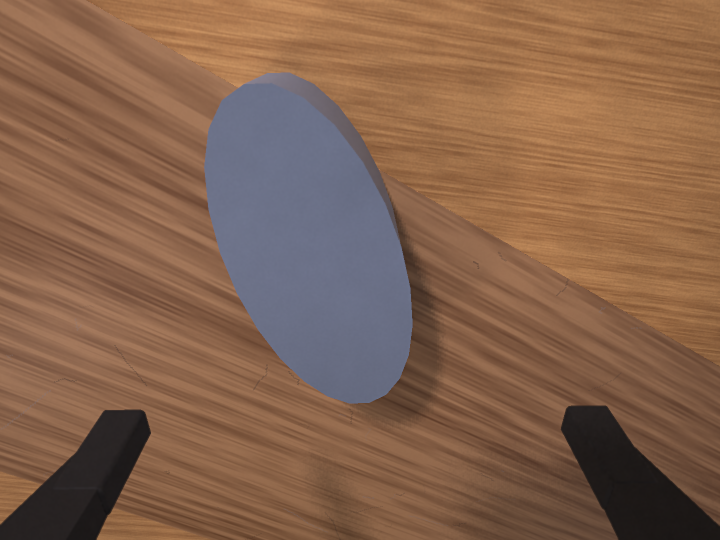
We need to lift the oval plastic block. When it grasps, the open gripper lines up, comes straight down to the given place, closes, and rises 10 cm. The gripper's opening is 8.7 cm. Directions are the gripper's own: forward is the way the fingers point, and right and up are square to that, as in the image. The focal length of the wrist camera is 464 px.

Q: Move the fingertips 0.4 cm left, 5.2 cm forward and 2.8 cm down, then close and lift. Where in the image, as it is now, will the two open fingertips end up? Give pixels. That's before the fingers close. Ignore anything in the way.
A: (214, 366) and (471, 364)

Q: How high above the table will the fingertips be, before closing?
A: 2.4 cm

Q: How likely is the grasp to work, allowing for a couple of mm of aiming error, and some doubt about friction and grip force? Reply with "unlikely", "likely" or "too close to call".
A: too close to call
